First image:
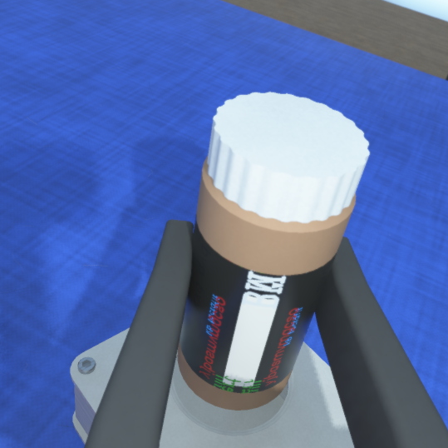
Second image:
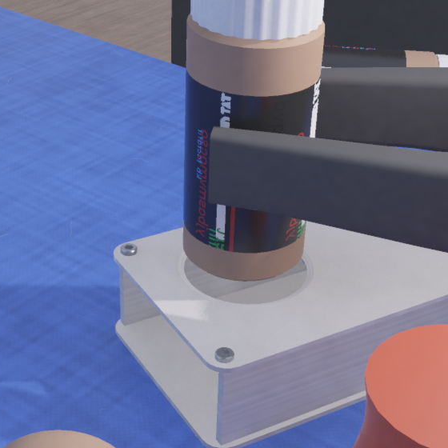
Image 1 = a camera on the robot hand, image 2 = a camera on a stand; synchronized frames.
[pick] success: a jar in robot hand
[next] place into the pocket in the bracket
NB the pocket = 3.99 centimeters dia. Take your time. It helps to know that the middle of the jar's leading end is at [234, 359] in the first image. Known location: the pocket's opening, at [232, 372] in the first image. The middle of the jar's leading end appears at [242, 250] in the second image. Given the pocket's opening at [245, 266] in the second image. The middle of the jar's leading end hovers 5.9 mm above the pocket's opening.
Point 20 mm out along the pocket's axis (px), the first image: [242, 336]
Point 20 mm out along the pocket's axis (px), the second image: [248, 212]
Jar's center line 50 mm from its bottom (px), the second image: [251, 107]
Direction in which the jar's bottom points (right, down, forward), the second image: [-0.04, 0.84, 0.54]
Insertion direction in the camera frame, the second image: [-0.04, 0.85, 0.53]
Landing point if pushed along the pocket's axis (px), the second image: [242, 265]
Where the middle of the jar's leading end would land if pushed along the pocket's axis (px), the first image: [231, 369]
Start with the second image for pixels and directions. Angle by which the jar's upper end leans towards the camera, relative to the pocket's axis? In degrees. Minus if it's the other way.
1
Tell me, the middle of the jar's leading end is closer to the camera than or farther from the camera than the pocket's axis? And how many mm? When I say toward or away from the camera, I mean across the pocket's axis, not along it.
0.0 mm
